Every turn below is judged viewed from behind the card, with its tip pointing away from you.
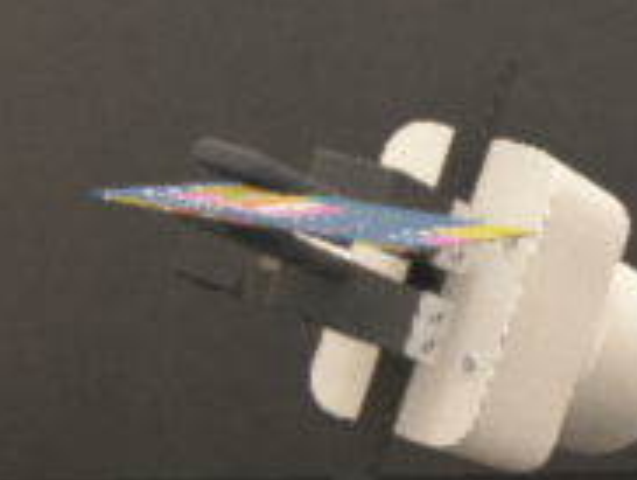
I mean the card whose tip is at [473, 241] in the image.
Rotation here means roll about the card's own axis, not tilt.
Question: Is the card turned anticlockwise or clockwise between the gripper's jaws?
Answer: clockwise
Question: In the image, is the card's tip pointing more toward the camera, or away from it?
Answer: toward
